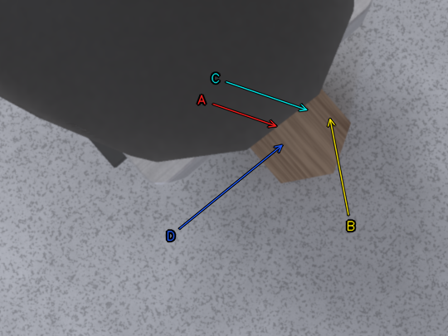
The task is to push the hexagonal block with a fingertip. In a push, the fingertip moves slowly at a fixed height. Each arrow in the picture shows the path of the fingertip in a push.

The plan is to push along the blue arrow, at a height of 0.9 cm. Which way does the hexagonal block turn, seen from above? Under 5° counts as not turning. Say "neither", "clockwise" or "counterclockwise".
neither
